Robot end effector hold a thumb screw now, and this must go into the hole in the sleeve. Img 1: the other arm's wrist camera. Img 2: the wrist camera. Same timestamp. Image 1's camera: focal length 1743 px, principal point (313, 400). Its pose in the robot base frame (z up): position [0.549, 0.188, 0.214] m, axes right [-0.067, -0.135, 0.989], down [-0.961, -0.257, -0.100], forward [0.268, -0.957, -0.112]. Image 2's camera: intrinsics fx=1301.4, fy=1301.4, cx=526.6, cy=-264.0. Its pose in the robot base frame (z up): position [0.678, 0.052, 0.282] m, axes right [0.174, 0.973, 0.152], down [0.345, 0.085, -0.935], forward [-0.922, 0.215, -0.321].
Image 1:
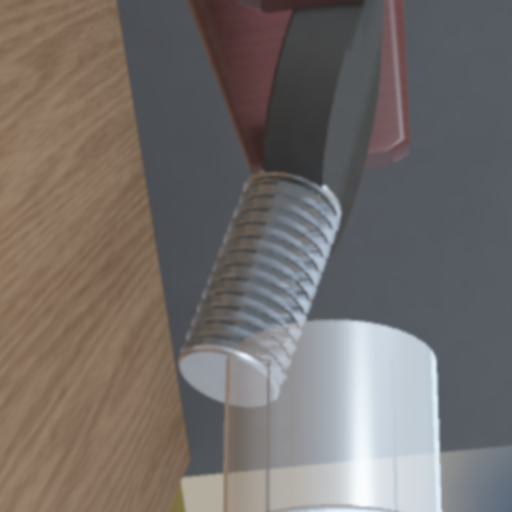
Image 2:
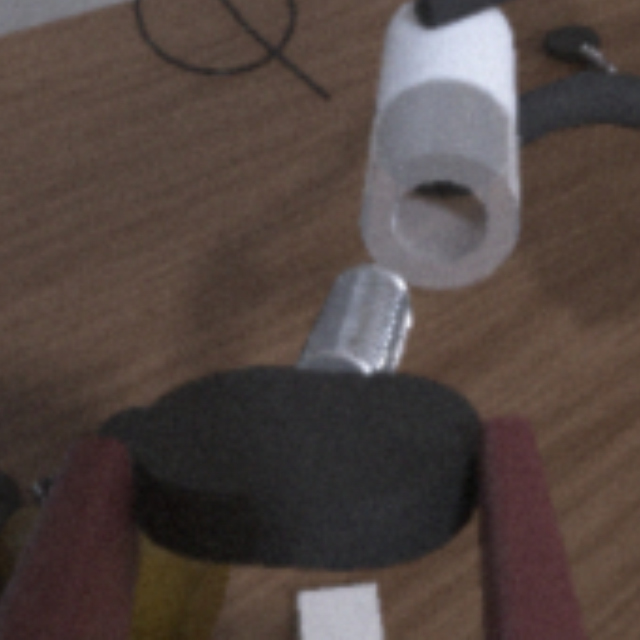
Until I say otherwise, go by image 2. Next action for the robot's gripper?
Tilt the thumb screw's rear end 7° right and 16° away from the camera, pivoting on its tip. Shift the thumb screw 0.57 cm right and 0.80 cm toward the camera. Then slide it straight in.
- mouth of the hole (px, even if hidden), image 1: (330, 366)
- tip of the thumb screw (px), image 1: (227, 380)
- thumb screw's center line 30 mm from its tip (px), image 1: (341, 70)
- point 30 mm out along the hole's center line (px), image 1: (328, 7)
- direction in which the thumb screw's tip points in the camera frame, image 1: [-0.28, 0.84, -0.47]
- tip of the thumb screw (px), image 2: (369, 306)
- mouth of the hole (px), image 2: (440, 222)
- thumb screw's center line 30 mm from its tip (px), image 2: (292, 501)
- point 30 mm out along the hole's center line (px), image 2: (427, 504)
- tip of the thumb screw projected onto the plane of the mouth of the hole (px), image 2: (371, 292)
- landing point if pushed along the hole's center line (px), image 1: (227, 404)
